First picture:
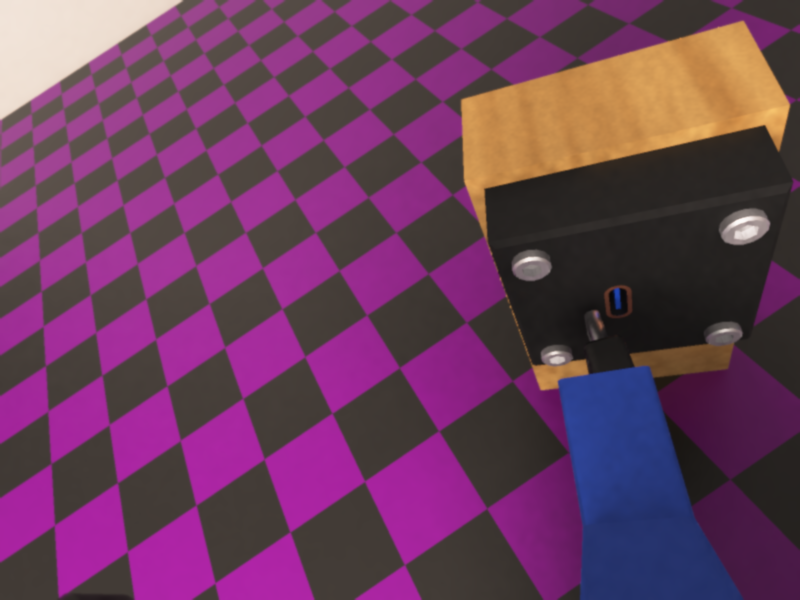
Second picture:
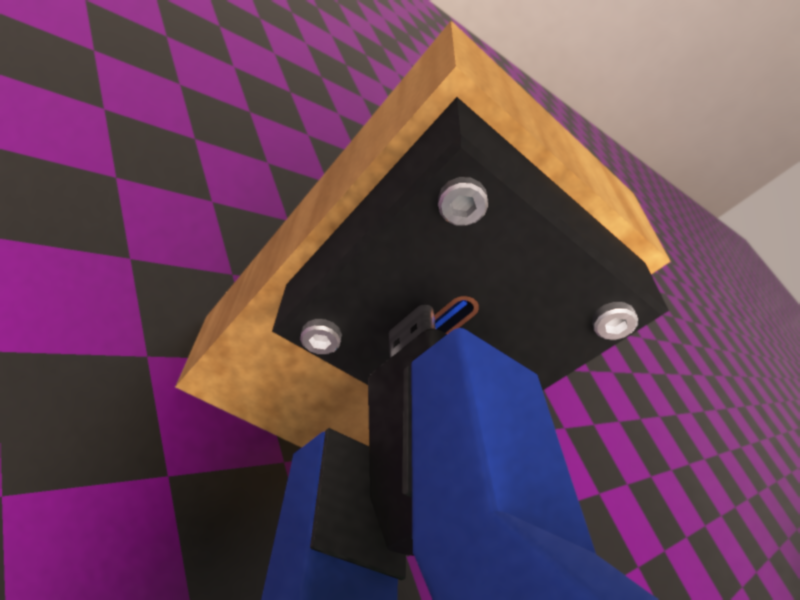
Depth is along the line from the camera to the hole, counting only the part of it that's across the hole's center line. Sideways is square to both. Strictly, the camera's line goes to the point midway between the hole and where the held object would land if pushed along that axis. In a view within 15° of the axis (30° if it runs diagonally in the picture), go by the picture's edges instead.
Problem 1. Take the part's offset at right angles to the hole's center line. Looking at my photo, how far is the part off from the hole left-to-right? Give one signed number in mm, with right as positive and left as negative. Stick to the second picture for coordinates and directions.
-5.5 mm
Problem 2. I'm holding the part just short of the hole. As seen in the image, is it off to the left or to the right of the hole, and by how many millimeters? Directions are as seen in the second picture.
To the left, 5.5 mm
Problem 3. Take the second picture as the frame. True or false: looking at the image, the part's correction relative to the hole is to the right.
True
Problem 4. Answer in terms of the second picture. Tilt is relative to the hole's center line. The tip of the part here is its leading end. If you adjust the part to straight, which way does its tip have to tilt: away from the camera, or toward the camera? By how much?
Away from the camera, 5.6 degrees
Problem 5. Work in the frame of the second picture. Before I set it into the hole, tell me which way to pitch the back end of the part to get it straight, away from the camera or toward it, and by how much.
Toward the camera by 5.6°
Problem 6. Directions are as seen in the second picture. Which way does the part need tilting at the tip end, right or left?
Right
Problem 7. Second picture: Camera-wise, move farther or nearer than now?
Farther
